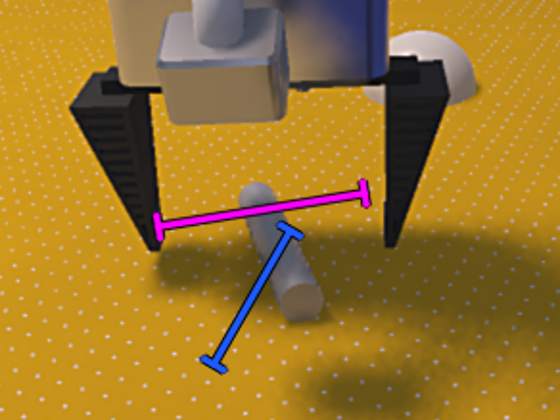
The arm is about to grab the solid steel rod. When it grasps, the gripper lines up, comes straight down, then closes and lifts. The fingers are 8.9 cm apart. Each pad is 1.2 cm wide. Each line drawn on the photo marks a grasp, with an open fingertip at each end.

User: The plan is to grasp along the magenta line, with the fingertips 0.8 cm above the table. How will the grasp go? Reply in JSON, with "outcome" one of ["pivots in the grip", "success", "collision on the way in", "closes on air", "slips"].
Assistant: {"outcome": "success"}
